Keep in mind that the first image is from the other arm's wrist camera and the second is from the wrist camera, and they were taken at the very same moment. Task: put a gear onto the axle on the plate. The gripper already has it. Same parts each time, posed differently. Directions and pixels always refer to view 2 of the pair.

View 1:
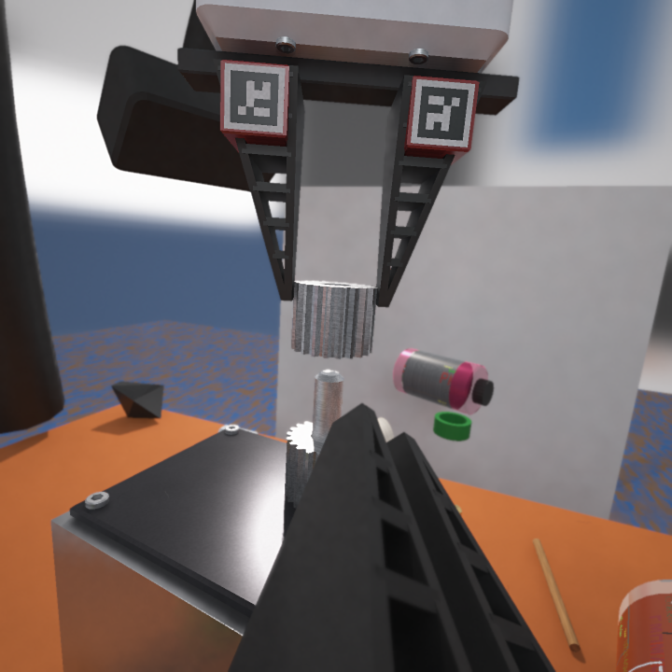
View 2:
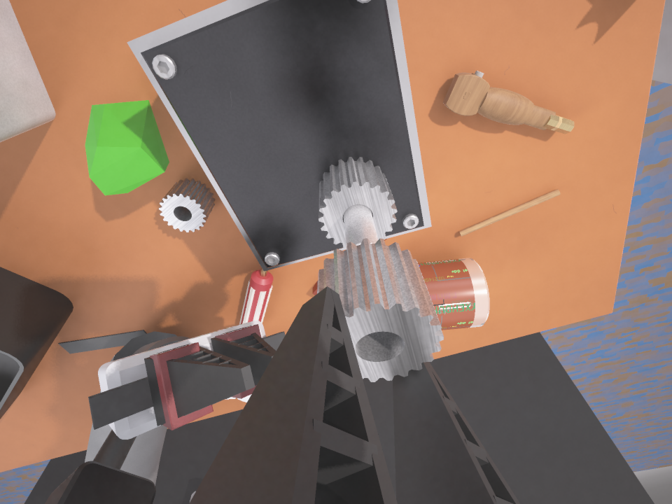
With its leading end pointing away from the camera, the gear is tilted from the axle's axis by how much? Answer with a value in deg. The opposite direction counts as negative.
0
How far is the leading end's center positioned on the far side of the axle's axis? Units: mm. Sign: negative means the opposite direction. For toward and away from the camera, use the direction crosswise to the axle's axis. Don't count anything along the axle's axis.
0
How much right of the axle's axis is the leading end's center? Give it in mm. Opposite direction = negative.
0
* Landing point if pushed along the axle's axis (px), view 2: (364, 259)

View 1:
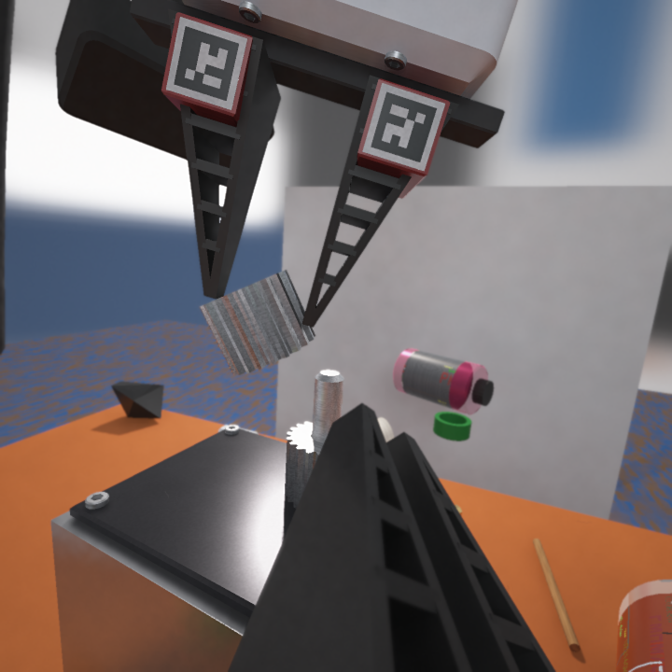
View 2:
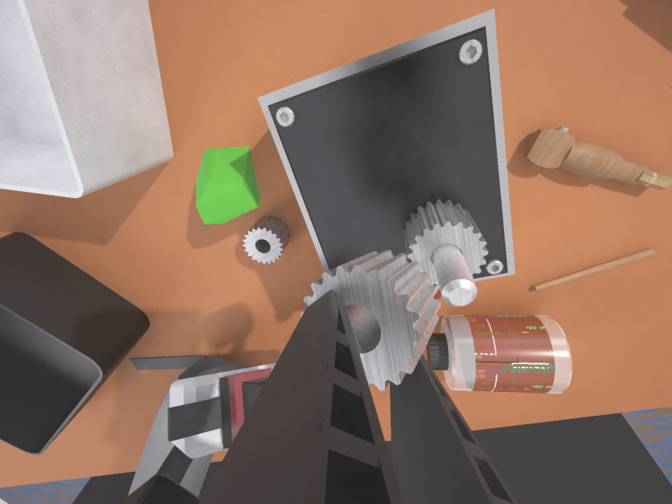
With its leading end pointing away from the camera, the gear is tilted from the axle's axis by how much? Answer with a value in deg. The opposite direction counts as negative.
23
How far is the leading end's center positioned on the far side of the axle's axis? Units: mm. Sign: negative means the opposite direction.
-9
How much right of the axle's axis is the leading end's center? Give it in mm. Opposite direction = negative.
-19
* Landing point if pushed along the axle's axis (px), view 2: (387, 281)

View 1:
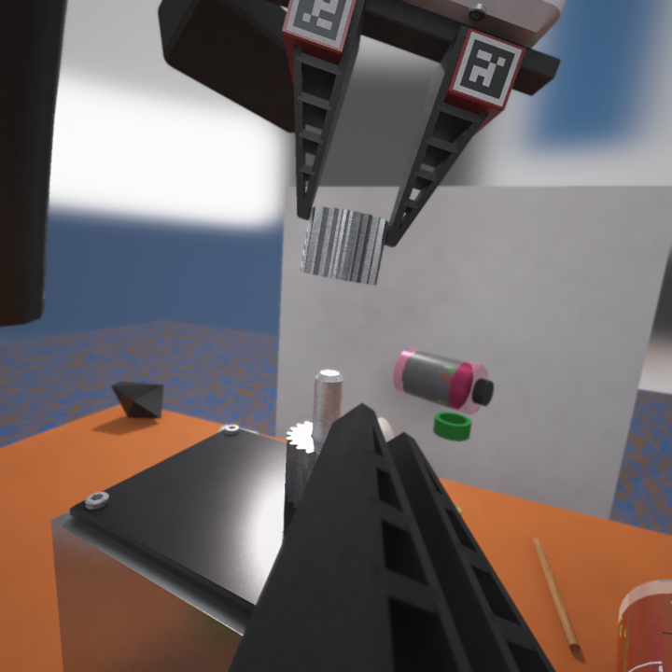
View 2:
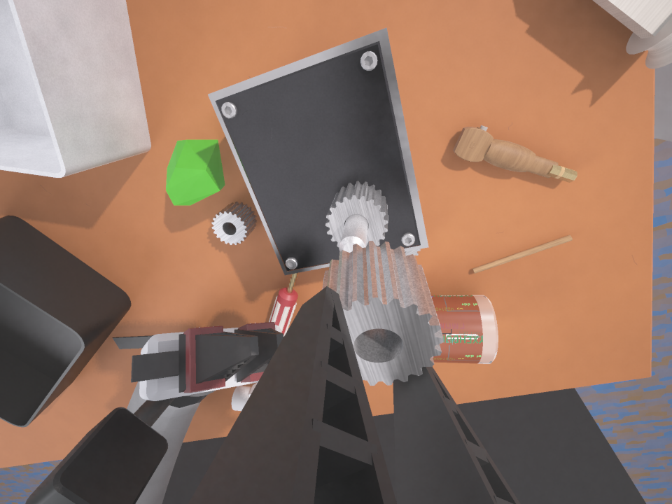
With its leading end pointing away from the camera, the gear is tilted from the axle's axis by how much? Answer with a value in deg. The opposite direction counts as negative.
-4
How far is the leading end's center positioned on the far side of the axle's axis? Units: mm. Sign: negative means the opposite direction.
-7
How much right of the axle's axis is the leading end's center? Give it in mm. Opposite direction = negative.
8
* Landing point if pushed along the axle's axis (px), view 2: (376, 234)
